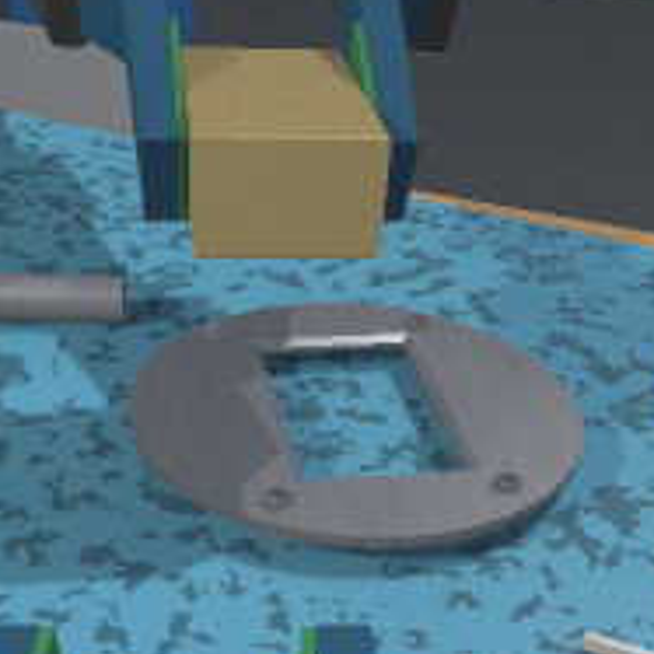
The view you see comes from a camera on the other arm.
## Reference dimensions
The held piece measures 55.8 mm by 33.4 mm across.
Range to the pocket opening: 25.8 cm
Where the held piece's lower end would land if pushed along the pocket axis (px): (266, 402)
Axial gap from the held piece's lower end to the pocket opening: 44 mm
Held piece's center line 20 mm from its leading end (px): (274, 92)
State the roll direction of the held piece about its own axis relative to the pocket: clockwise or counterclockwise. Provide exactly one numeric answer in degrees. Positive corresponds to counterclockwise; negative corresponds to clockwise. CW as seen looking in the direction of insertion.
-3
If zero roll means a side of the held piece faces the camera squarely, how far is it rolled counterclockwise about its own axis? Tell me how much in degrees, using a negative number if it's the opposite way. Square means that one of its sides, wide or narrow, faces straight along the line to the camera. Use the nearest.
7
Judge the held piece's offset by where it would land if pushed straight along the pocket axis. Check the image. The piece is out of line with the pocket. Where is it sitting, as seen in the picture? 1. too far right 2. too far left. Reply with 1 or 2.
2
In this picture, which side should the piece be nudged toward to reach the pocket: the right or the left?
It should be nudged toward the right.
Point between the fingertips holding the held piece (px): (278, 182)
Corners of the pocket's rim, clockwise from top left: (260, 343), (402, 337), (469, 464), (303, 475)
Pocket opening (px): (357, 399)
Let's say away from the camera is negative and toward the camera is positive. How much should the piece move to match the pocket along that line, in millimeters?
-4 mm
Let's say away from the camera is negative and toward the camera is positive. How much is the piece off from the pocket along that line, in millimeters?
+4 mm
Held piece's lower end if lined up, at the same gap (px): (375, 201)
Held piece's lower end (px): (271, 202)
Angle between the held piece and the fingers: 67°
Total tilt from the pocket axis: 1°
